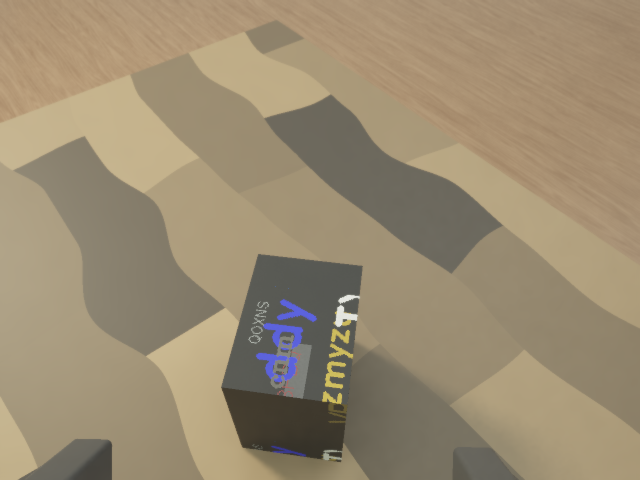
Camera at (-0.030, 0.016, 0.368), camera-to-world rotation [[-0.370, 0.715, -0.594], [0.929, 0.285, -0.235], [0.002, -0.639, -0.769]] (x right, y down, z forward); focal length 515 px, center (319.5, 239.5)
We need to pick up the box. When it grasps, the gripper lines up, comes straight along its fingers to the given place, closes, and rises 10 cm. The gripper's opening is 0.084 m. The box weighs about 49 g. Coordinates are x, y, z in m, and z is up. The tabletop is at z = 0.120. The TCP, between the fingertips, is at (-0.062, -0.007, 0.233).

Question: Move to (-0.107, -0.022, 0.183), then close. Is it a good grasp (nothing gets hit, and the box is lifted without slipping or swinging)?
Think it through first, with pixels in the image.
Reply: Open fingertips: (191, 374) and (410, 379)
Their height above the table: 0.063 m
Way in: clear.
The fingers overlap it by 0.011 m from their tips.
Width at the pads: 0.046 m
Once gripped, the pads press on it head-on.
Weight: about 49 g
Center of mass: (300, 359)
The pads can hold that.
Answer: Yes.
